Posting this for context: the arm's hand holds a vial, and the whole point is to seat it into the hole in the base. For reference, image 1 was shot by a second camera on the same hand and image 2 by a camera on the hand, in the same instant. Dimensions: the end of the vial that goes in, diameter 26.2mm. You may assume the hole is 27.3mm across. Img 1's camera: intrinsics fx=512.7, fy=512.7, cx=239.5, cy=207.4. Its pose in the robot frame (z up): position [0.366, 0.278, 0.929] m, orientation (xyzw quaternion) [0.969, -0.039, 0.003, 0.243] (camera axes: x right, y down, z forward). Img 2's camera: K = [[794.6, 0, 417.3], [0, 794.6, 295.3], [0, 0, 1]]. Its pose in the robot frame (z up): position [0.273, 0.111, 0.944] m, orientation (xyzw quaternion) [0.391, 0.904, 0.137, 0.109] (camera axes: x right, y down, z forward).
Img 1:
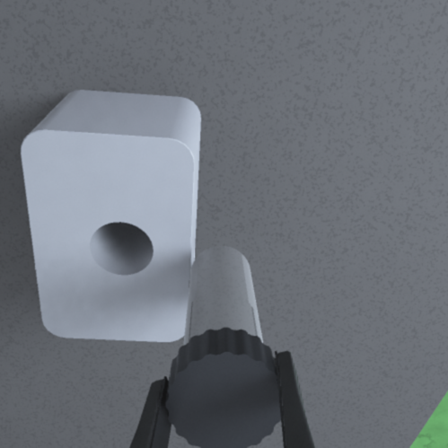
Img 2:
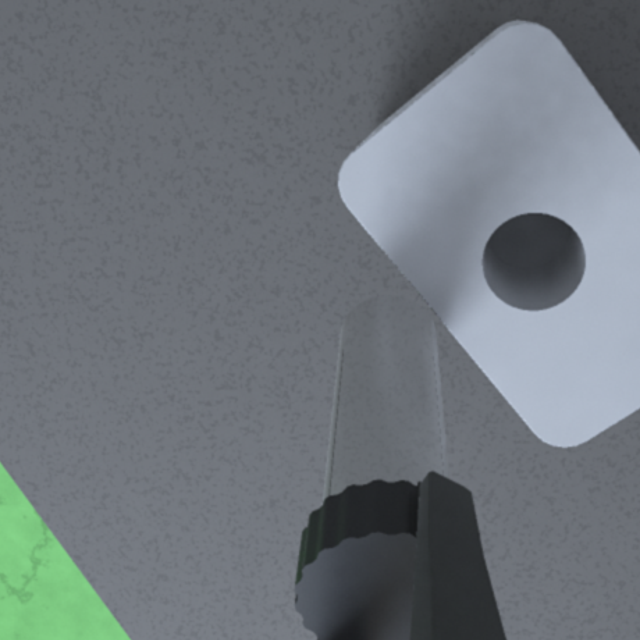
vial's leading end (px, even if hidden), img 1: (220, 272)
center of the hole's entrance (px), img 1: (121, 249)
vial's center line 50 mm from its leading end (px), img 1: (222, 331)
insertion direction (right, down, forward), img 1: [-0.02, -0.47, 0.88]
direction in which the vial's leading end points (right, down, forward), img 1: [-0.05, -0.28, 0.96]
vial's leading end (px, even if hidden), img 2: (388, 335)
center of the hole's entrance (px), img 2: (533, 262)
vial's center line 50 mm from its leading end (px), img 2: (387, 454)
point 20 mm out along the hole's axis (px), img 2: (537, 287)
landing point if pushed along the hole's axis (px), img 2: (389, 331)
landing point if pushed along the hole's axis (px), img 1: (220, 269)
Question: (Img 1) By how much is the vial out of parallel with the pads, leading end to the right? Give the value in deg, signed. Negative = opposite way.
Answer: -5
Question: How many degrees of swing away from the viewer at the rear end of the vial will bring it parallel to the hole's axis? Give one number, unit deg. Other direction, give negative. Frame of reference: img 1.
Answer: 12
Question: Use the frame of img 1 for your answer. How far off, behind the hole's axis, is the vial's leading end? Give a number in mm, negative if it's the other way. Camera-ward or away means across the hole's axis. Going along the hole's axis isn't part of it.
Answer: 2.8
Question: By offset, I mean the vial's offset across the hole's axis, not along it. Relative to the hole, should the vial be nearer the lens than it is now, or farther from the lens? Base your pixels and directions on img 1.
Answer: Nearer
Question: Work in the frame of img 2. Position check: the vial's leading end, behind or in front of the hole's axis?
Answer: behind
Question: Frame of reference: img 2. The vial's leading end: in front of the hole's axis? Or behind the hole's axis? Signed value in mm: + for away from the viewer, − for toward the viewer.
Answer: 24.6
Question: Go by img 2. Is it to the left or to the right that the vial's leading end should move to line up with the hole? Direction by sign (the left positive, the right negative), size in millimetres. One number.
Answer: -36.6
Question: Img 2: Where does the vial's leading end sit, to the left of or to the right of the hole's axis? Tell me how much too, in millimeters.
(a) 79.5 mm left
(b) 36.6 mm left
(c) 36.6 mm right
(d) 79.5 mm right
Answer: b
